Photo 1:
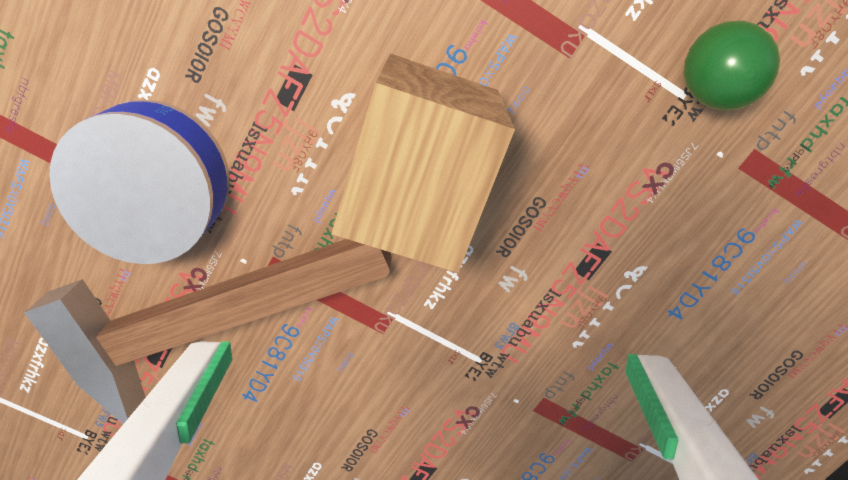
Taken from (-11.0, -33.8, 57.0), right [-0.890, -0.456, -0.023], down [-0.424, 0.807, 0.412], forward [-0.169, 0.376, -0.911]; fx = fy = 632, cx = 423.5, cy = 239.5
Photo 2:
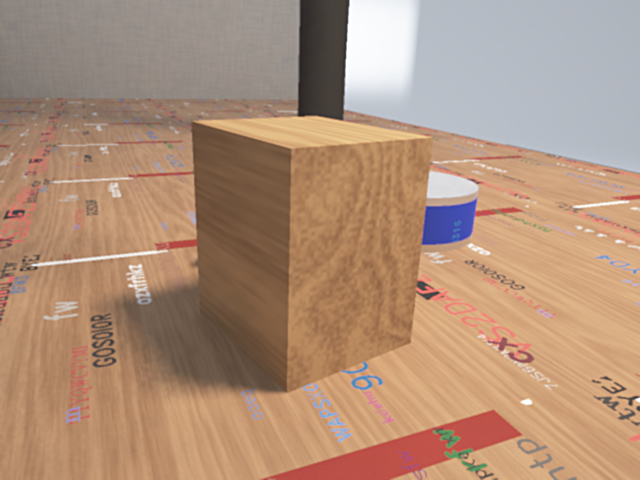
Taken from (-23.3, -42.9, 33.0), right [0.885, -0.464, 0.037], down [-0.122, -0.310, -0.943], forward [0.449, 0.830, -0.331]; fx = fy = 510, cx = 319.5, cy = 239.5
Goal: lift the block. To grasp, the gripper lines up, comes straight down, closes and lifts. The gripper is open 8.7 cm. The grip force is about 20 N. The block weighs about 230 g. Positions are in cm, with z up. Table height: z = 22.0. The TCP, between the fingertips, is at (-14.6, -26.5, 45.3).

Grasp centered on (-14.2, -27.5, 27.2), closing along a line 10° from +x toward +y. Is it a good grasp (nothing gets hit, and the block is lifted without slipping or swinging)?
Yes
